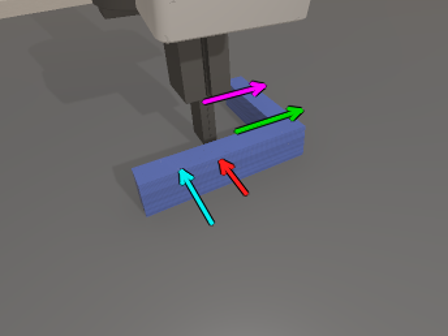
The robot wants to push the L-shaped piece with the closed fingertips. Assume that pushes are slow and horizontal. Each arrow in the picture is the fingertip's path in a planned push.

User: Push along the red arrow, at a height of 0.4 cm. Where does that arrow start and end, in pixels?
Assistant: From (245, 193) to (221, 161)

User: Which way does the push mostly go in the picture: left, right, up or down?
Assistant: up

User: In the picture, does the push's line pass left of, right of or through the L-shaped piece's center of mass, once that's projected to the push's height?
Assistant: Left of it

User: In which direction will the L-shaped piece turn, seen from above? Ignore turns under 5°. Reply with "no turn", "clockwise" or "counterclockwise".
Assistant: clockwise
